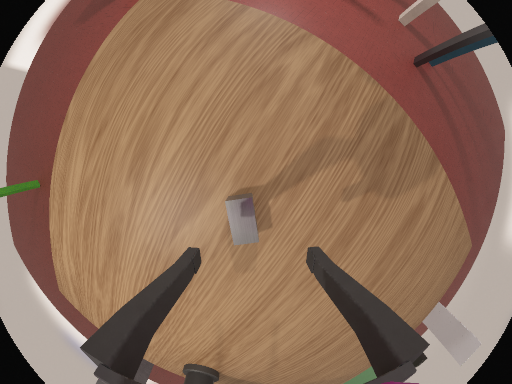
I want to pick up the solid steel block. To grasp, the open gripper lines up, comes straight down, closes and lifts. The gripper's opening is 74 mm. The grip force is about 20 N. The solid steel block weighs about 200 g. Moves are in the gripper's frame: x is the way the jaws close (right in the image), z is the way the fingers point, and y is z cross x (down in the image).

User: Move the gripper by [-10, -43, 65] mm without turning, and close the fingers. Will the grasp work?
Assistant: No.

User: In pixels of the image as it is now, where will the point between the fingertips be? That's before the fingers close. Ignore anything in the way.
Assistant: [243, 182]
